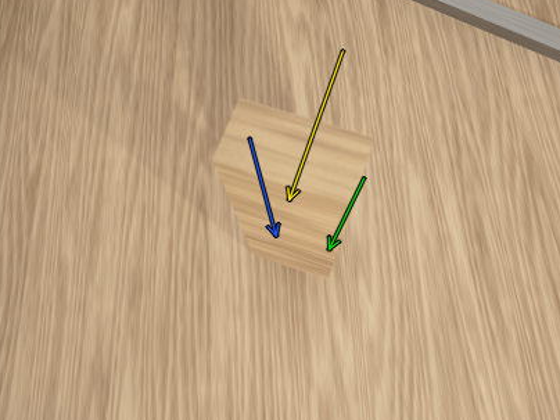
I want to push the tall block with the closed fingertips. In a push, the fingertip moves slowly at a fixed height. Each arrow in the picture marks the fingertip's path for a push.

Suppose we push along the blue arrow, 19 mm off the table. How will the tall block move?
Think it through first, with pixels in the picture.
The push goes from [249, 138] to [276, 235].
In the picture, it goes mostly down.
The center of mass is at [295, 213]. Projected to the push's height, it's at [296, 238].
The push's line passes left of the center of mass.
Pushing down, left of the center of mass, turns it counterclockwise.
Answer: It slides, and turns counterclockwise by about 30° (seen from above).
